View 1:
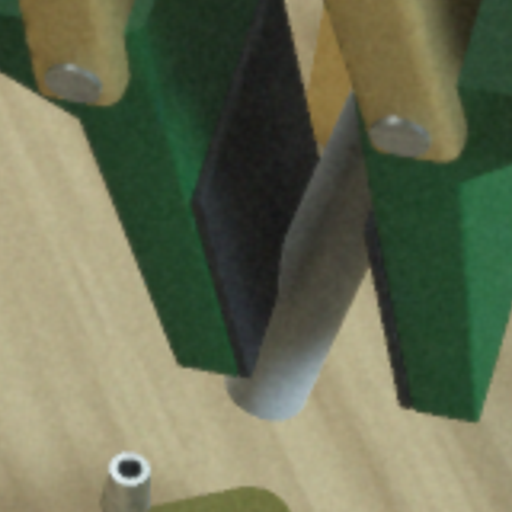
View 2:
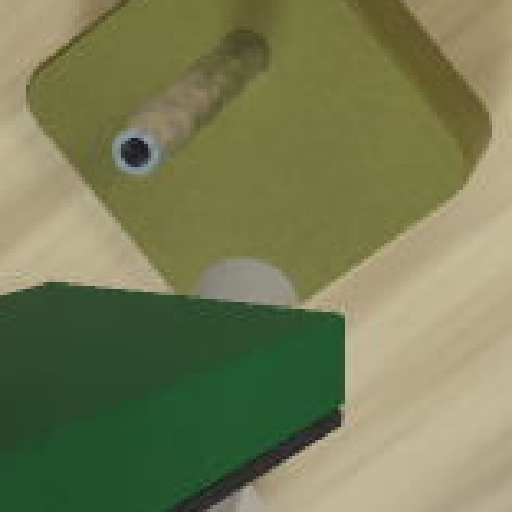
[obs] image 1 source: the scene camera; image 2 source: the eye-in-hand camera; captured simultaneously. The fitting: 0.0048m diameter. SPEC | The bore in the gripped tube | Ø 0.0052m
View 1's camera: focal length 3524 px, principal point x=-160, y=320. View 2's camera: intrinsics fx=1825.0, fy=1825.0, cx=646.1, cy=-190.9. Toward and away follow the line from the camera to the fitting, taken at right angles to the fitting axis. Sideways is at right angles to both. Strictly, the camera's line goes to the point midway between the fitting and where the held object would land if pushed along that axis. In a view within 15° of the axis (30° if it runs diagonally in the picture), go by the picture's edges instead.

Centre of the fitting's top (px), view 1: x=129, y=468
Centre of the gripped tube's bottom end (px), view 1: x=264, y=390
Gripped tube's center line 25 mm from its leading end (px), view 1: x=348, y=206
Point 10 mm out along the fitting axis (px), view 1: x=138, y=404
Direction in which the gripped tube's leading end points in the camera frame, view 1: [-0.21, 0.66, 0.73]
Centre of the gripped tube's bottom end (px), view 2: x=246, y=301
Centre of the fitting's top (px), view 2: x=135, y=152
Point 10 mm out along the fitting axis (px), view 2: x=76, y=205
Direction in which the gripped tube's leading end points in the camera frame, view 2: [0.00, -0.33, 0.94]
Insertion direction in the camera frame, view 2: [0.14, -0.19, 0.97]
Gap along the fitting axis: 4.7 mm
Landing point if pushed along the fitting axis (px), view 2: x=268, y=273
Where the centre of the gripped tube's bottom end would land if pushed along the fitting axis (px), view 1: x=258, y=420
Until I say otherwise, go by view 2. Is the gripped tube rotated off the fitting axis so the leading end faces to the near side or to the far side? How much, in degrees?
Near side, 1°
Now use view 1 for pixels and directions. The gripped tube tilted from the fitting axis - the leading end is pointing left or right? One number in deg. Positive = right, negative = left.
-10
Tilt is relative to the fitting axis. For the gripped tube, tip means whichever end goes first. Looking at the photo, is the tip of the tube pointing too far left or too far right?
It's pointing too far left.
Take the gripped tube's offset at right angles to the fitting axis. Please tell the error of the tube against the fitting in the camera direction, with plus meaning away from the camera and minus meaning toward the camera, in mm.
+7.9 mm
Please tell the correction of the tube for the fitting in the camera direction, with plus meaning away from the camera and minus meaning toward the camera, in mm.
-7.9 mm
